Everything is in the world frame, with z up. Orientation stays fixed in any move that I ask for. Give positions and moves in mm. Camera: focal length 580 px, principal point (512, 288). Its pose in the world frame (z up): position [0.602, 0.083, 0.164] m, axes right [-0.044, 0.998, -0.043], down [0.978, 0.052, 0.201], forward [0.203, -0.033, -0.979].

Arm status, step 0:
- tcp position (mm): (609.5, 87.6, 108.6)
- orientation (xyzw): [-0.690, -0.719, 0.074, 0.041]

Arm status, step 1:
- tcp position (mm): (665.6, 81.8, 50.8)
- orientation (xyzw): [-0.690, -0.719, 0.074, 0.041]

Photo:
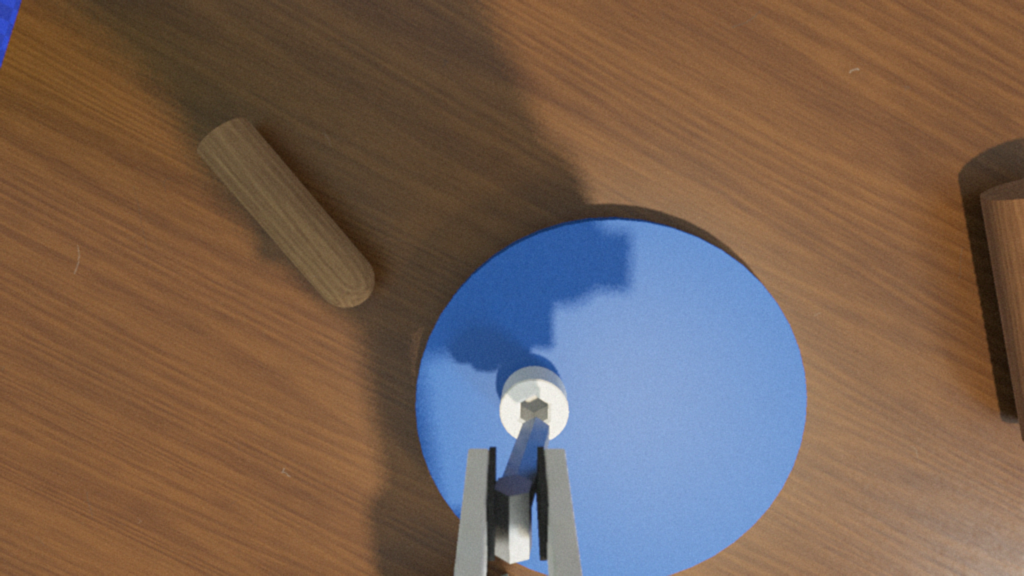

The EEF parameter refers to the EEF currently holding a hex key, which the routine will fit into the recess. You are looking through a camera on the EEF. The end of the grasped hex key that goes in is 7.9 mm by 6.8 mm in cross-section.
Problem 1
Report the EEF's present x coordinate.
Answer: 665.6
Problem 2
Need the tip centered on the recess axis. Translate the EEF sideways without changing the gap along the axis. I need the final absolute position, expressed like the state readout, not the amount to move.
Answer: (665.6, 81.2, 50.8)
